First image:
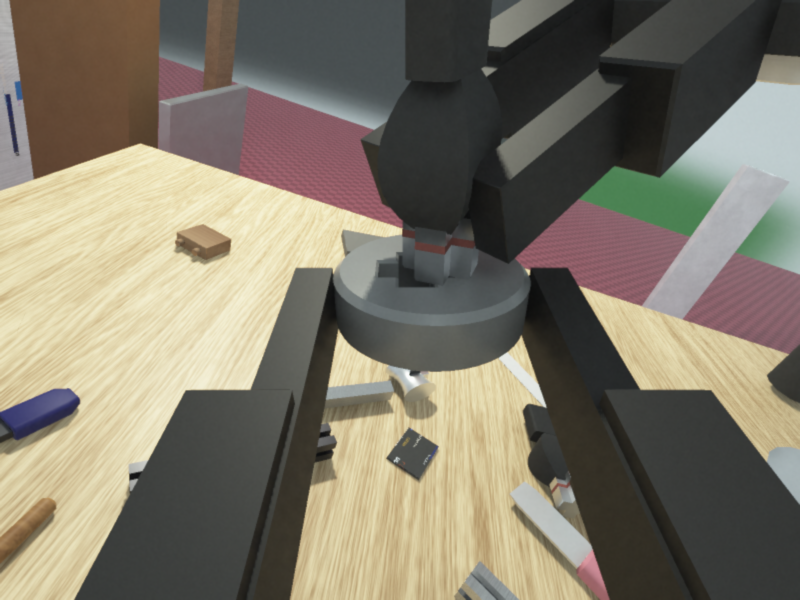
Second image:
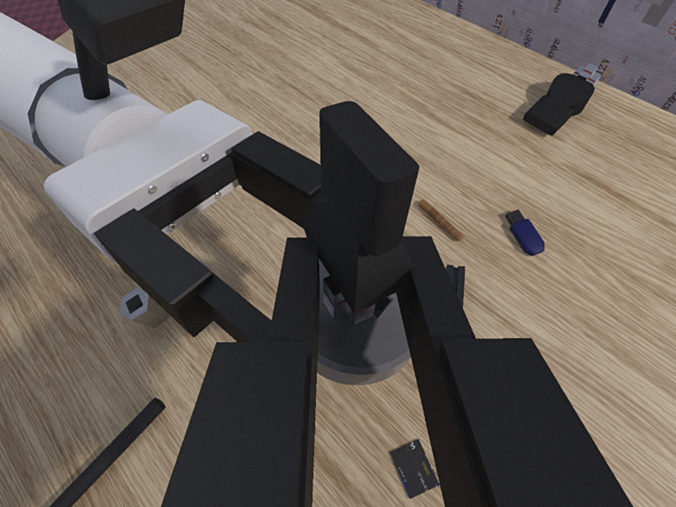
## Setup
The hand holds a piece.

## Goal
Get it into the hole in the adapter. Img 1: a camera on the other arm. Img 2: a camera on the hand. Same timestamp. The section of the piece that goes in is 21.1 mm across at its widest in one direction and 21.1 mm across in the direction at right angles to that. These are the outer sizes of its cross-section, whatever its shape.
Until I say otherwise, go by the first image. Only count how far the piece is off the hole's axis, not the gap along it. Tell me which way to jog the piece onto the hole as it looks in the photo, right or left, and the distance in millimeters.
Left, 7.4 millimeters

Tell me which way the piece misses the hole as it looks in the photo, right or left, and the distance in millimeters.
Right, 7.4 millimeters

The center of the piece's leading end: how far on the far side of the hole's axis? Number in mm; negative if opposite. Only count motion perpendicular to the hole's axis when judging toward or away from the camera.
-0.3

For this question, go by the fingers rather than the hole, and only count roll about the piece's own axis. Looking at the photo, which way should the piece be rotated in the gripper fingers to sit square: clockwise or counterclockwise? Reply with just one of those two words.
clockwise

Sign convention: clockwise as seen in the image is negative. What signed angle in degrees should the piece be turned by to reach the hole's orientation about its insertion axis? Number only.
22

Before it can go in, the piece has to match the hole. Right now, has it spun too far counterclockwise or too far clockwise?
clockwise

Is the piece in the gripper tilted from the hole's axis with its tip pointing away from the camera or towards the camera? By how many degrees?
Away, 4°

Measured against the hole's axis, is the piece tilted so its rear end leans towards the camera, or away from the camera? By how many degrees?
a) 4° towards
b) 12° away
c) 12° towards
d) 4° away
a
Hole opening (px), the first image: (415, 268)
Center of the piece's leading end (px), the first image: (439, 267)
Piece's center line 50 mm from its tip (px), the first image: (448, 87)
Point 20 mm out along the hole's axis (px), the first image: (416, 205)
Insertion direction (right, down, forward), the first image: [0.00, 0.86, 0.50]
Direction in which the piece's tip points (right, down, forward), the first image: [0.01, 0.83, 0.56]
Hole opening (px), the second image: (362, 291)
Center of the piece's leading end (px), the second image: (350, 301)
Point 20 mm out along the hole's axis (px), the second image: (368, 266)
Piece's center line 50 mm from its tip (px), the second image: (358, 221)
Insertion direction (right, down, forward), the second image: [-0.06, 0.57, 0.82]
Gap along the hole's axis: 0.8 mm
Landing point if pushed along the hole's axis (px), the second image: (350, 302)
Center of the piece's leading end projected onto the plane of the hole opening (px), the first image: (439, 269)
